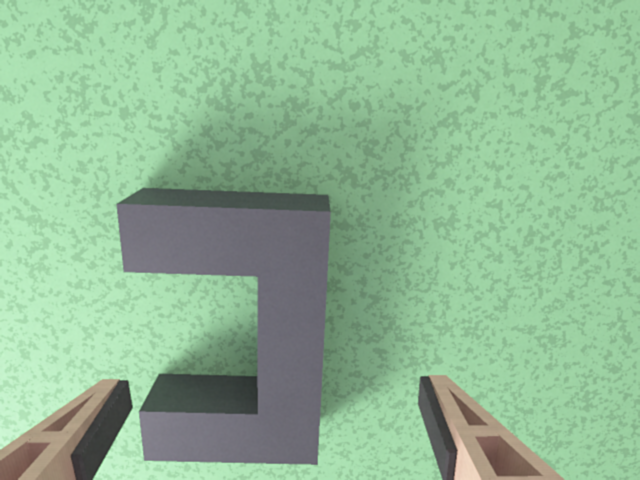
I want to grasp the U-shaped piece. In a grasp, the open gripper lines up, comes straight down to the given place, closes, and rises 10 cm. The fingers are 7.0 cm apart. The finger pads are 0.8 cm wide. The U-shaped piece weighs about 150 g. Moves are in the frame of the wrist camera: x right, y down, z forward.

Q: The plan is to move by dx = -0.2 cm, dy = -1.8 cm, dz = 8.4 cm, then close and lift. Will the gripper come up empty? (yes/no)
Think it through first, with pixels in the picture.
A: Open fingertips: [209, 285] and [372, 283]
Their height above the table: 1.1 cm
Way in: clear.
The fingers overlap it by 1.7 cm from their tips.
Width at the pads: 2.6 cm
Once gripped, the pads press on it head-on.
Weight: about 150 g
Center of mass: [250, 332], 2.9 cm horizontally from the middle of where it's gripped
The pads can hold that.
Answer: no
